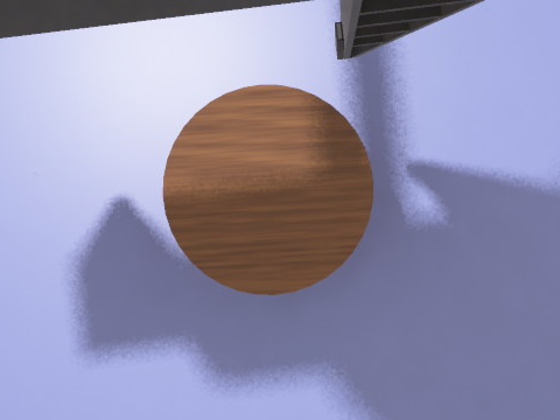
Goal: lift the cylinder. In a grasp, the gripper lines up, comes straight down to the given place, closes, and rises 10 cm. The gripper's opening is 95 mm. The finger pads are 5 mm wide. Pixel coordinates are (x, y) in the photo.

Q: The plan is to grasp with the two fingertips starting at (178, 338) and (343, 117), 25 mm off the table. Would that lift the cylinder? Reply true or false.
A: true
